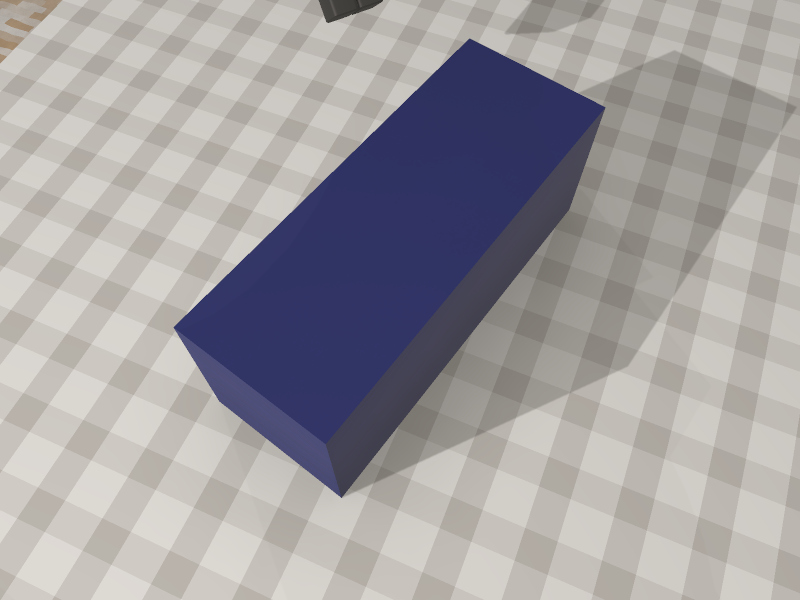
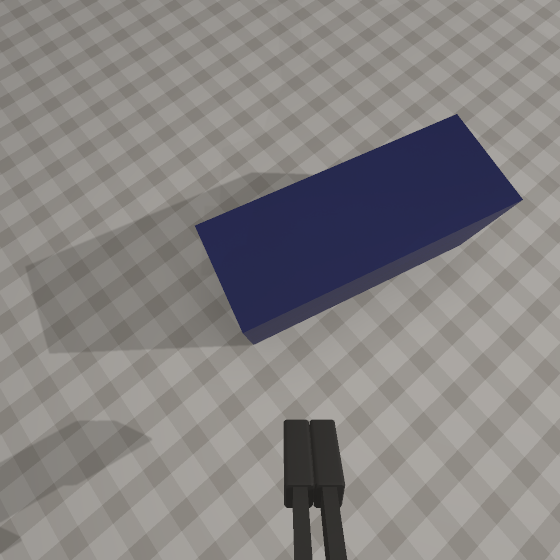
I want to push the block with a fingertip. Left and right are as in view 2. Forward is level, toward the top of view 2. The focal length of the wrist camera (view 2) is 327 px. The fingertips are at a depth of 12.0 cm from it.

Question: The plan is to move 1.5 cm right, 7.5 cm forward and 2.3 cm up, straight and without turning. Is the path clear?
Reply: Yes

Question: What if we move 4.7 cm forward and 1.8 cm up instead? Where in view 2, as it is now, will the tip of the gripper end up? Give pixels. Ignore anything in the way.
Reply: (309, 294)

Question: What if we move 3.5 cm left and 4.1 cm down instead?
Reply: (230, 416)

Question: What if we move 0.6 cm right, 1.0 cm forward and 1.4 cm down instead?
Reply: (319, 398)

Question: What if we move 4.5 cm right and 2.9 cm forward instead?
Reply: (421, 350)

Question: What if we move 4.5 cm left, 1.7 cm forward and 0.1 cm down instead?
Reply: (190, 382)

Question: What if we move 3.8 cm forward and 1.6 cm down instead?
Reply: (303, 333)
